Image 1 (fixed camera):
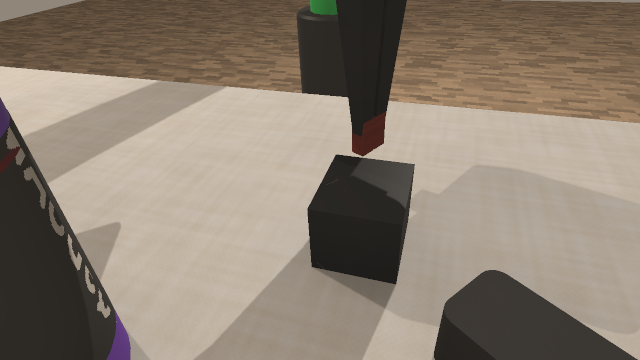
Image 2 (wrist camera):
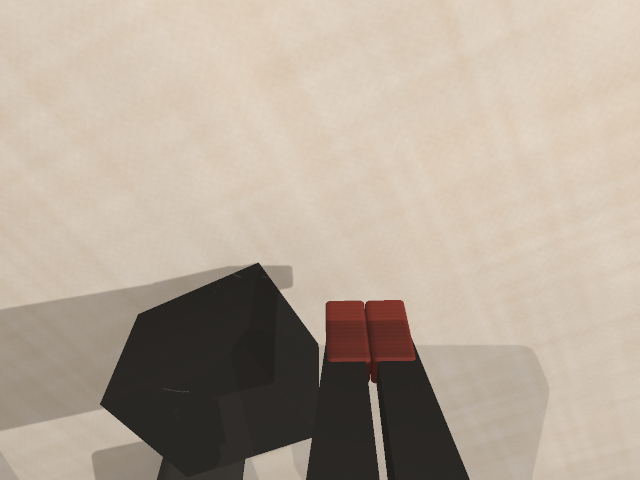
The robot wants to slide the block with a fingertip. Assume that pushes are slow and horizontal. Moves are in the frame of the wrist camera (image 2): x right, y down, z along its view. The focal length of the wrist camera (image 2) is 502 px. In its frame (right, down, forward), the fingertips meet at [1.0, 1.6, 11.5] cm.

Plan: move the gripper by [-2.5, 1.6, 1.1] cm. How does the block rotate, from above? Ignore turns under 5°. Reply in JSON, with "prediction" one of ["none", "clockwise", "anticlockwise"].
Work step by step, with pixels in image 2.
The push goes from [364, 311] to [260, 371].
In image 2, it goes mostly left.
The center of mass is at [222, 370]. Projected to the push's height, it's at [218, 390].
The push's line passes through the center of mass.
Pushing left, through the center of mass, slides it with almost no turn.
Answer: {"prediction": "none"}

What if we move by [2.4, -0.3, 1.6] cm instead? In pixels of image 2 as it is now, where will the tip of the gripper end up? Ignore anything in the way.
[451, 291]

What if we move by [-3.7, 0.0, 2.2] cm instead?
[220, 300]

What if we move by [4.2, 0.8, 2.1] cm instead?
[512, 331]
